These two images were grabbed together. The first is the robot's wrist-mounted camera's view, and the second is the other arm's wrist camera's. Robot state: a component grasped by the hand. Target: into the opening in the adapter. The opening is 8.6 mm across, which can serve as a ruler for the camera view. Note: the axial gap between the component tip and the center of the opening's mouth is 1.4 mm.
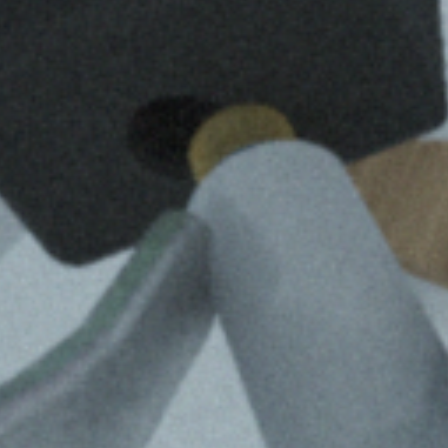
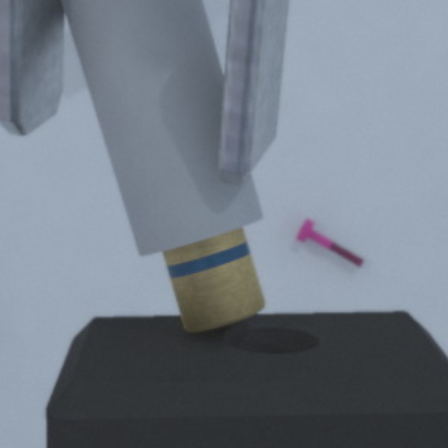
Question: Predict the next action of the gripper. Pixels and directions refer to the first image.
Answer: Swing the component's tail end 18° to the left, pivoting on its leading end. Move the component 4.4 mm to the left and 1.3 mm further from the camera. Then guide it straight in.
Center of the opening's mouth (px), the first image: (182, 141)
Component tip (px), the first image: (239, 143)
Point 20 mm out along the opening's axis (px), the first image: (160, 316)
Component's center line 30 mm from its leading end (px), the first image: (364, 410)
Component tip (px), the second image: (226, 318)
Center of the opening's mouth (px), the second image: (273, 336)
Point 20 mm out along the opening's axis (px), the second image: (269, 123)
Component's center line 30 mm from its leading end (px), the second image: (138, 21)
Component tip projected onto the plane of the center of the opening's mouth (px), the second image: (226, 333)
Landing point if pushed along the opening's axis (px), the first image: (240, 133)
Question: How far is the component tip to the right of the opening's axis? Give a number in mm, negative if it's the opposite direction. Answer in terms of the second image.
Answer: -4.5
